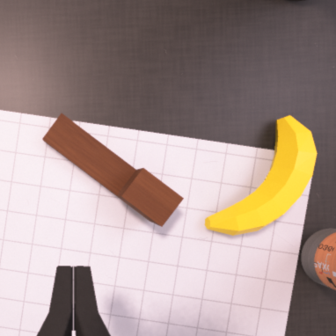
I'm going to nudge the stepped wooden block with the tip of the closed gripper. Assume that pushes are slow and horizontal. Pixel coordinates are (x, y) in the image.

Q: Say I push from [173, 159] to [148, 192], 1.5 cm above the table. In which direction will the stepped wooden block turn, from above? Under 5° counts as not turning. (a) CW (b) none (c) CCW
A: a
